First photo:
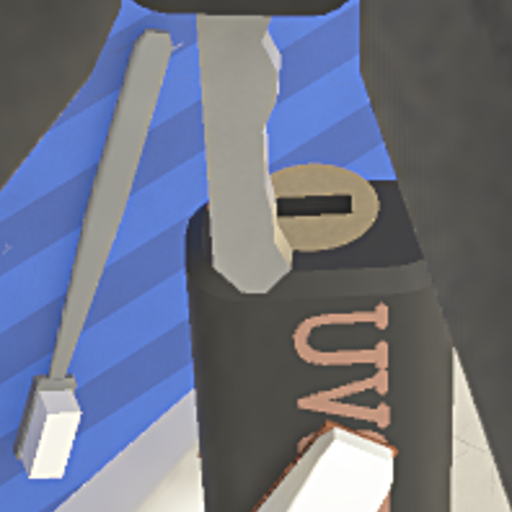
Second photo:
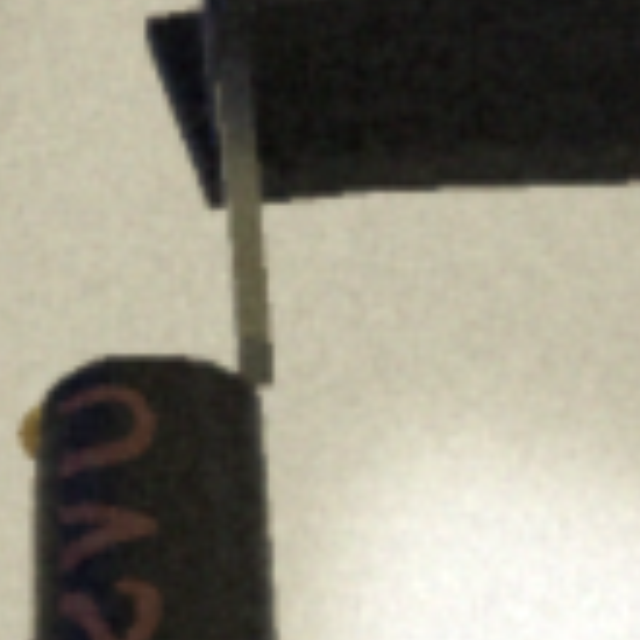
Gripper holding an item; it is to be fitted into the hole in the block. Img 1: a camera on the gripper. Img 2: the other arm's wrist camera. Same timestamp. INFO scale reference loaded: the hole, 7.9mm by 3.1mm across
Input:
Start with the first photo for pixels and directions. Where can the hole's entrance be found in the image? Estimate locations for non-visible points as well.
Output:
(312, 205)
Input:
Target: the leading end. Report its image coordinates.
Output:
(255, 283)
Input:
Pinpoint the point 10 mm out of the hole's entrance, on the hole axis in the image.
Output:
(309, 125)
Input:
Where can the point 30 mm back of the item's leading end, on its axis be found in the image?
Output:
(241, 17)
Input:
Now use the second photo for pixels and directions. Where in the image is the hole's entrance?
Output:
(104, 434)
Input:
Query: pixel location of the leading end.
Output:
(256, 396)
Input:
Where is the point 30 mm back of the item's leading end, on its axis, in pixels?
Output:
(233, 100)
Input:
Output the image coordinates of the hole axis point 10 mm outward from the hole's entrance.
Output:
(102, 329)
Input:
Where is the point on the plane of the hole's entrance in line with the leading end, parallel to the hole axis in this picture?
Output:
(256, 398)
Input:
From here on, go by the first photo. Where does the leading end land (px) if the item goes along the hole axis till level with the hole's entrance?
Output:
(255, 284)
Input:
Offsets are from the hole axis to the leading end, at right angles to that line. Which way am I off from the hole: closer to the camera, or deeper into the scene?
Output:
Closer to the camera.
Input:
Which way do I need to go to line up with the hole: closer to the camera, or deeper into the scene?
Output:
Deeper into the scene.
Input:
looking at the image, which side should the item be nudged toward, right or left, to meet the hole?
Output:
right
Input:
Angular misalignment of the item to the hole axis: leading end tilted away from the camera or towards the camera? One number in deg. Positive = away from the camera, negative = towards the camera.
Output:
0
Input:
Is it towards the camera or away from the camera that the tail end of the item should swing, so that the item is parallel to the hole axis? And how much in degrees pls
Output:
0°
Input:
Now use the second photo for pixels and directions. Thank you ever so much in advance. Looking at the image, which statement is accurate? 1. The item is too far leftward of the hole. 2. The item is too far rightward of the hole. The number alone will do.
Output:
2
